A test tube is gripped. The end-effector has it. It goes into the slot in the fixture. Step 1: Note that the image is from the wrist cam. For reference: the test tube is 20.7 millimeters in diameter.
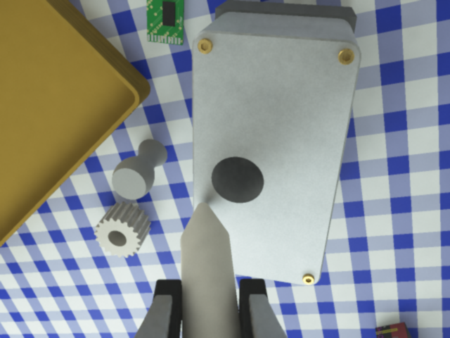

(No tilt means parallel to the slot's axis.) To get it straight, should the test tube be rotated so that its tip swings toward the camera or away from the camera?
Away from the camera

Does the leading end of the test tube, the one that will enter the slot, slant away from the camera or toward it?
toward

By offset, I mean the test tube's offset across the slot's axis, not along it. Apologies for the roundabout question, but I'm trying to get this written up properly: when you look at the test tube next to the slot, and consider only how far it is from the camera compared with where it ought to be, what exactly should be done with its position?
Move it closer to the camera

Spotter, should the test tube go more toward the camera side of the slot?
Yes

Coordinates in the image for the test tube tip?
(202, 206)

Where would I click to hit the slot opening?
(237, 180)

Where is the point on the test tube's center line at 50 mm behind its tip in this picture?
(209, 307)

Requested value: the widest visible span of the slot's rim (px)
53 px

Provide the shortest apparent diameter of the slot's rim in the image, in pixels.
45 px

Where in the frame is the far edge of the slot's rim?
(229, 201)

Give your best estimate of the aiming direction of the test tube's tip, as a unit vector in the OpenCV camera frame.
[-0.09, -0.68, 0.73]

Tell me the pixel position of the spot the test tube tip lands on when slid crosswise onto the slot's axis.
(236, 183)

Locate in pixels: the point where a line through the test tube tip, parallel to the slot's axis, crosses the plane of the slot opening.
(203, 203)
